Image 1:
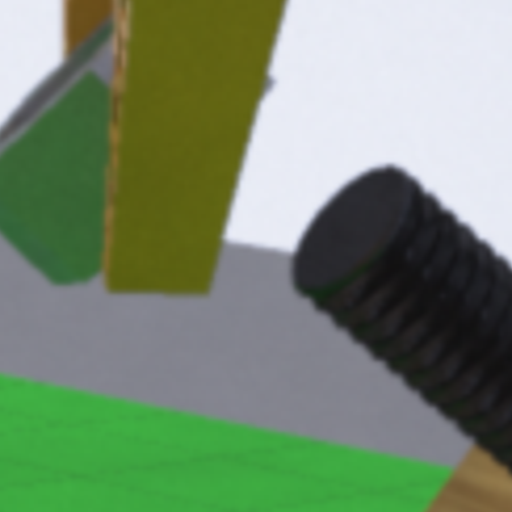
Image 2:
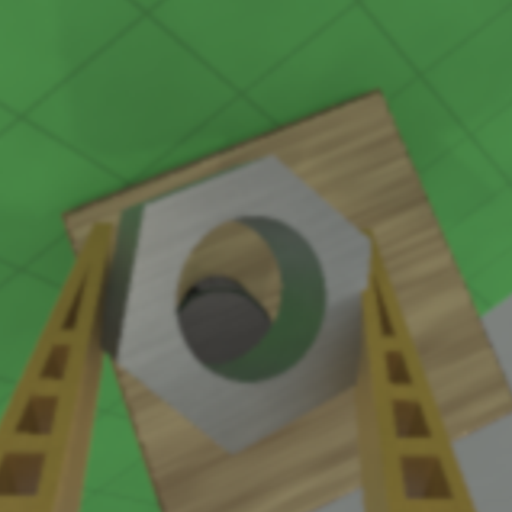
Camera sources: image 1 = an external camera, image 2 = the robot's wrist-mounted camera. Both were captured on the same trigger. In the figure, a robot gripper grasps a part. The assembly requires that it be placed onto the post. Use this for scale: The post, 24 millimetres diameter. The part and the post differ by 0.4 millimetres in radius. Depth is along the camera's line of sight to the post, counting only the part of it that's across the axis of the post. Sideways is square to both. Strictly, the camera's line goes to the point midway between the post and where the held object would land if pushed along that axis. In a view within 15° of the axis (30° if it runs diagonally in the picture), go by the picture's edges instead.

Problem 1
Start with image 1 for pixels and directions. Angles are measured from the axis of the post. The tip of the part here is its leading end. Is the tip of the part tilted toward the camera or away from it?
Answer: toward
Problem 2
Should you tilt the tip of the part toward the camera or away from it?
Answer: away
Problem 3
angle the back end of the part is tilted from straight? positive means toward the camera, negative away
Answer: -16°
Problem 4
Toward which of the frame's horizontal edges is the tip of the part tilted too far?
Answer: Toward the bottom edge
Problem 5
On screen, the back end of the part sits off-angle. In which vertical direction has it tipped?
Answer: Up
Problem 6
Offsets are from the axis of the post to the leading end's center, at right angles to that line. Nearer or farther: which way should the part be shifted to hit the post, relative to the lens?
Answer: Nearer
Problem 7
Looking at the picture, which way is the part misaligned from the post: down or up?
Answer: Down
